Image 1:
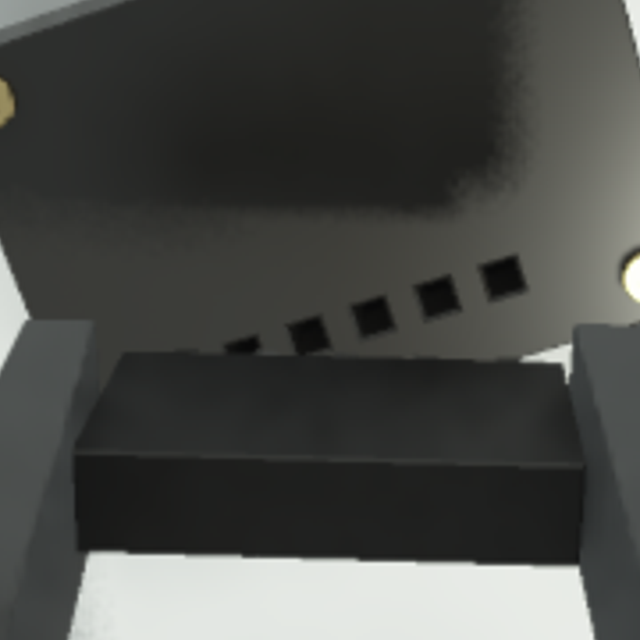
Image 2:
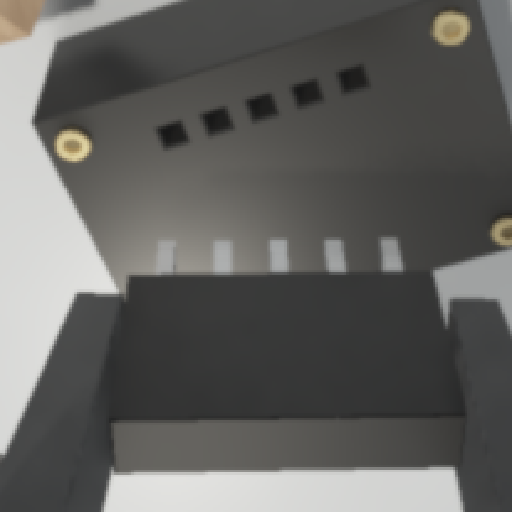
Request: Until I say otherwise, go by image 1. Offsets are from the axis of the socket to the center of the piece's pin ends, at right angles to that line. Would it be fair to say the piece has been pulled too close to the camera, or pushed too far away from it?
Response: pulled

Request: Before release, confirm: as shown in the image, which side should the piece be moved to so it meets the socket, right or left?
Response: Right

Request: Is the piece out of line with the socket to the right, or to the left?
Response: left

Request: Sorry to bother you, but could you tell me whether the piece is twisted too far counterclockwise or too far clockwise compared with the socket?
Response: Clockwise

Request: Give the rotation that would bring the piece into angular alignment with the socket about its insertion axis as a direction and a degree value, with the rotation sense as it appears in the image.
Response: anticlockwise 19 deg
